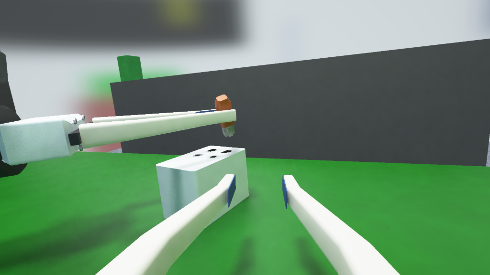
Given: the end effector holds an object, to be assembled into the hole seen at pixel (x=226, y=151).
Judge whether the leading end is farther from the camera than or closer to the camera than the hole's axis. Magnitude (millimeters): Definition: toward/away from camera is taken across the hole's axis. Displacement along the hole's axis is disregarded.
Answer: Hard to tell from this view: probably between 8 mm closer and 11 mm farther. I'd look again from closer, or from another side.

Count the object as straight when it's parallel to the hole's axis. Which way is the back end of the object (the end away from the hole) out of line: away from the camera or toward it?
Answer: Toward it

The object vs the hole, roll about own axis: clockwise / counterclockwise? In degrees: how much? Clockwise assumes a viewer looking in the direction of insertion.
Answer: Unclear from this view: probably between 49.0° clockwise and 4.0° clockwise. I'd look again from closer, or from another side.

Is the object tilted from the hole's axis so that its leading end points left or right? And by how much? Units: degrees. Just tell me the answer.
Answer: right, 4.8°

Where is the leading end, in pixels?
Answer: (229, 133)

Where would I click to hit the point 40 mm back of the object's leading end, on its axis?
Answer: (223, 104)

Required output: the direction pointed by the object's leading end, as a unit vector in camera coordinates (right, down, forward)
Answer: [0.10, 0.69, 0.71]

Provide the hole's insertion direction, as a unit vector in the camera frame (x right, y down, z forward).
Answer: [0.08, 0.98, 0.19]

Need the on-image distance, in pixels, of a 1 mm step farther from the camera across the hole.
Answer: 0.2

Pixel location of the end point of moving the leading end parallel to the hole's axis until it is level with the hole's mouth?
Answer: (230, 149)

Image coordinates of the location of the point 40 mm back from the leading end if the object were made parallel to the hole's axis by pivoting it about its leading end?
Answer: (225, 96)
